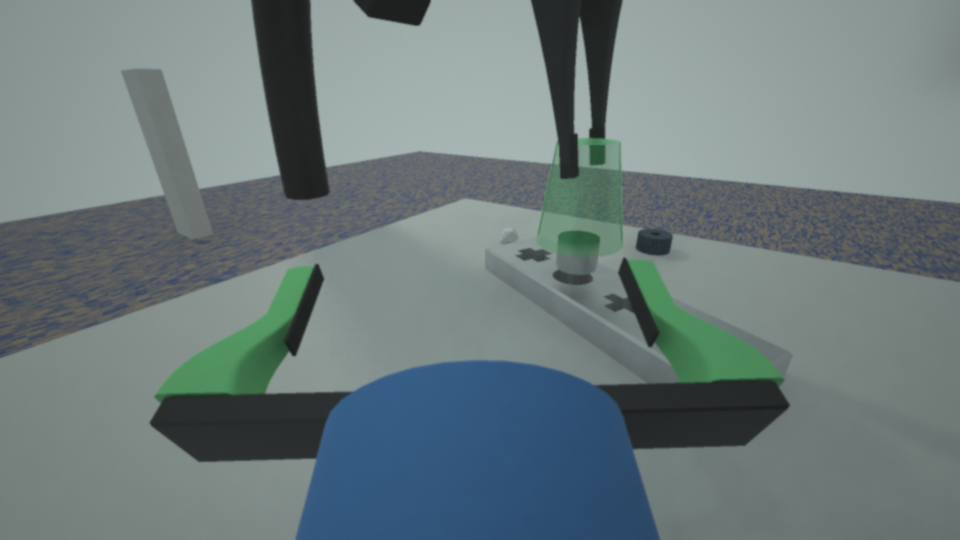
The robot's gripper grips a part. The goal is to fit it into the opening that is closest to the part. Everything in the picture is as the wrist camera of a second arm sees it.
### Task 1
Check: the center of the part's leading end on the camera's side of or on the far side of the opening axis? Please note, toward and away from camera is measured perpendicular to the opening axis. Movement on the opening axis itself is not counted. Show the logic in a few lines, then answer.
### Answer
Tip at (576, 266), opening at (572, 275)
Gap along the axis ≈ 10.7 mm
Pushed straight in, it lands at (574, 280)
Its miss has a component of 4.4 px towards the camera
Scale that way ≈ 0.58 px/mm
Offset = 4.4 / 0.58 = 7.6 mm
Final answer: Camera's side
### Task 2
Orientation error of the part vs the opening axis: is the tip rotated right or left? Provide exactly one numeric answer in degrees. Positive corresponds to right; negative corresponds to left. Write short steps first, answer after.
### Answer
Tip at (576, 266)
50 mm back along its center line: (582, 197)
If it were straight, that would be at (583, 197)
The difference has a component of 0.3 px left
At about 1.57 px/mm, that's 0.3 / 1.57 = 0.2 mm
Its rear end leans asin(0.2 / 50) = 0° that way
Final answer: 0
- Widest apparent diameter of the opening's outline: 40 px
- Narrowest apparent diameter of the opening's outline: 16 px
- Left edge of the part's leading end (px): (557, 265)
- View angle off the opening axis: 65°
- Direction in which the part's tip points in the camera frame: [0.01, 0.91, 0.41]
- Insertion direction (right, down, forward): [0.01, 0.91, 0.42]
